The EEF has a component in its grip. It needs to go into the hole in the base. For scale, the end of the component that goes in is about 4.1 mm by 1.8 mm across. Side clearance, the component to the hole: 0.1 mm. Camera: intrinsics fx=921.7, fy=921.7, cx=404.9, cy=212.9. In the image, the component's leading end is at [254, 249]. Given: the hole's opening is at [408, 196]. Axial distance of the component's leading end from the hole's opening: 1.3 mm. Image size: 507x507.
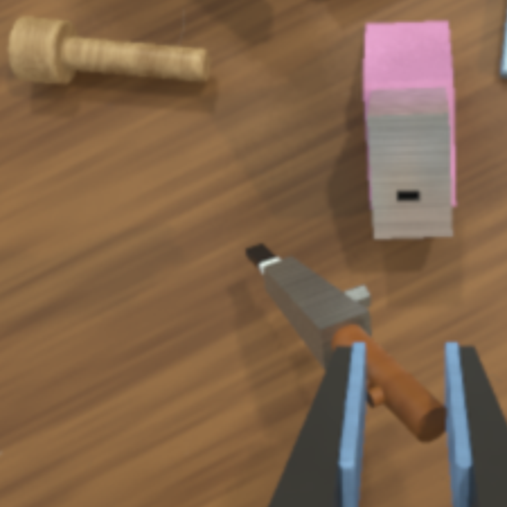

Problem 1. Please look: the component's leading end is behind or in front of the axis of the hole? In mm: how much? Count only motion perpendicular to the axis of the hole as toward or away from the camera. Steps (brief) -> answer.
Tip at [254, 249], hole at [408, 196]
Gap along the axis ≈ 1.3 mm
Pushed straight in, it lands at [255, 246]
Its miss has a component of 80.8 px away from the viewer
Scale that way ≈ 4.36 px/mm
Offset = 80.8 / 4.36 = 18.5 mm
=> Behind, 18.5 mm

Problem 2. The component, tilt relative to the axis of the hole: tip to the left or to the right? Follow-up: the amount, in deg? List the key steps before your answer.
Tip at [254, 249]
50 mm back along its center line: [373, 366]
If it were straight, that would be at [206, 374]
The difference has a component of 162.3 px to the right
At about 6.01 px/mm, that's 162.3 / 6.01 = 27.0 mm
Its back end leans asin(27.0 / 50) = 33° that way, so its tip points to the left
=> Left, 33°

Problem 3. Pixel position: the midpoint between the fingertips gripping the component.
[405, 373]

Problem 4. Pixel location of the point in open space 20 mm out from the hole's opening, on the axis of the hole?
[408, 233]

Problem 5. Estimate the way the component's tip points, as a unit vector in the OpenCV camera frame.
[-0.54, -0.37, 0.76]

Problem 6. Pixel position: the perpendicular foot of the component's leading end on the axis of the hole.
[408, 198]
